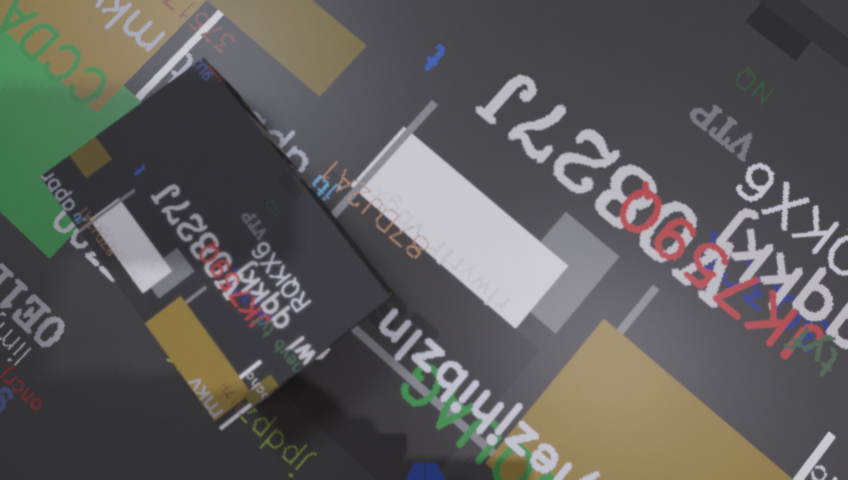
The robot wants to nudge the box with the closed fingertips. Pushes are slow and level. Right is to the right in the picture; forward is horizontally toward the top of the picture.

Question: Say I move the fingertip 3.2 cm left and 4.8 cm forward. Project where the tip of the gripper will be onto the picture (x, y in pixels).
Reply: (302, 275)

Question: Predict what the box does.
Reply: It slides, and turns counterclockwise by about 5° (seen from above).
